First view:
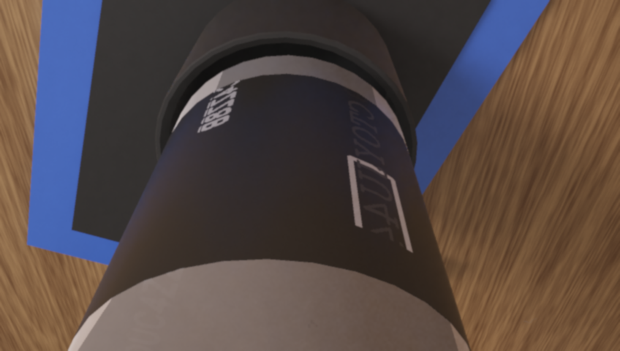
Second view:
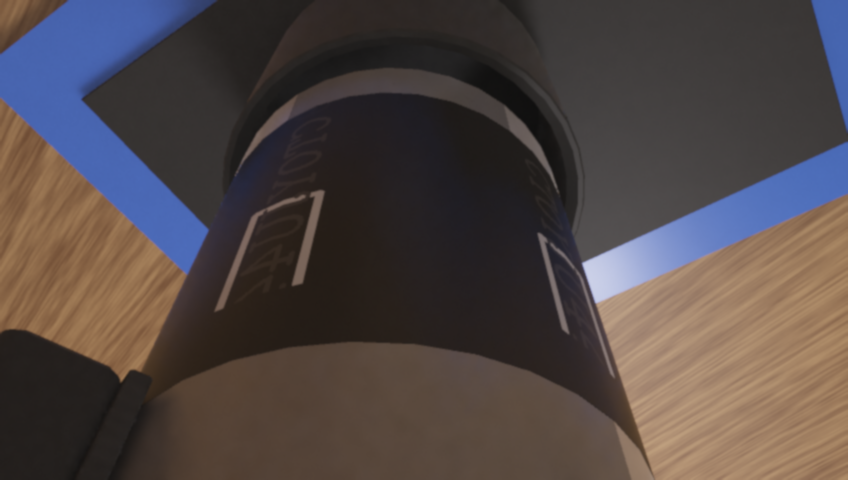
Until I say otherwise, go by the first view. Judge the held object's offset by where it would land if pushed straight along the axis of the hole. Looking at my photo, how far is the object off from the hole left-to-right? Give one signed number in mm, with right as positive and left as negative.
+1 mm
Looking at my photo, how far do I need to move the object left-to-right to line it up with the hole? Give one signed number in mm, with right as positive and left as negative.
-1 mm
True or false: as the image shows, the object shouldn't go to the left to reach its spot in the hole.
False
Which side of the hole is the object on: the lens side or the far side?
the lens side
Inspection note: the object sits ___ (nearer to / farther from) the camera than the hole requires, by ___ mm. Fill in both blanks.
Nearer to, 1 mm
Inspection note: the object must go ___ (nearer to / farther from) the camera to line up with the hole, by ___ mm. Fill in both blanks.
Farther from, 1 mm
